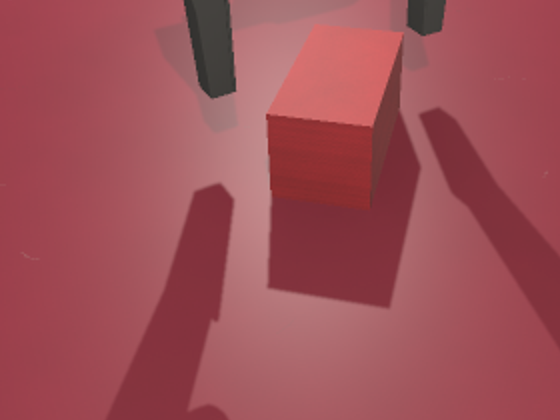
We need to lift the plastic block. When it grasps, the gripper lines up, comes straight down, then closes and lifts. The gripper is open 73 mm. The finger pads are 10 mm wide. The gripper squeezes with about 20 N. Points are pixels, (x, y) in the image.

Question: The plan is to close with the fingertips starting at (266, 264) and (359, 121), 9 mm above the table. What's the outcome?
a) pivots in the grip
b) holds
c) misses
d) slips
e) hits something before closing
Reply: e
